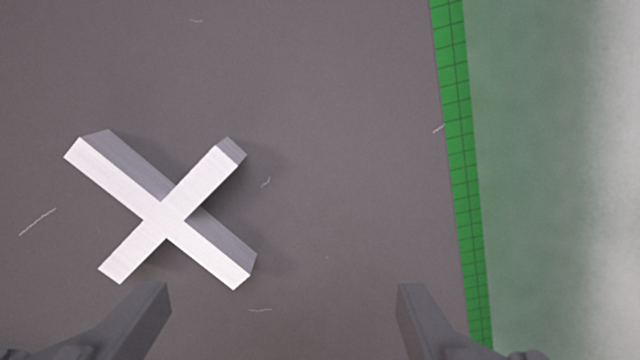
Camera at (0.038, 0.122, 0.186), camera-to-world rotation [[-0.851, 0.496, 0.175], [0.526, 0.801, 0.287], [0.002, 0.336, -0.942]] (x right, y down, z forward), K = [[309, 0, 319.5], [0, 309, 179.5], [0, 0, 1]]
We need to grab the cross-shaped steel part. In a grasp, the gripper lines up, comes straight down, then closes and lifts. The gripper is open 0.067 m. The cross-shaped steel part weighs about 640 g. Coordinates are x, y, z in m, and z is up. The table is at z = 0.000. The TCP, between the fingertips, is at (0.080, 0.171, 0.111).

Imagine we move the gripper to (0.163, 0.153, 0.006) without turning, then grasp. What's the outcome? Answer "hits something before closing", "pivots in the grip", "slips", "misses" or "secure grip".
secure grip

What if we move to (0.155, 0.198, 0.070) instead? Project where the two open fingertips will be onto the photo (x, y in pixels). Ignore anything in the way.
(128, 341) and (265, 342)

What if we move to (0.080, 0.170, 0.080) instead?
(204, 239) and (376, 241)

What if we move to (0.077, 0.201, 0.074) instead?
(260, 282) and (414, 284)

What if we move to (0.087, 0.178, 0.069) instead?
(213, 247) and (367, 248)
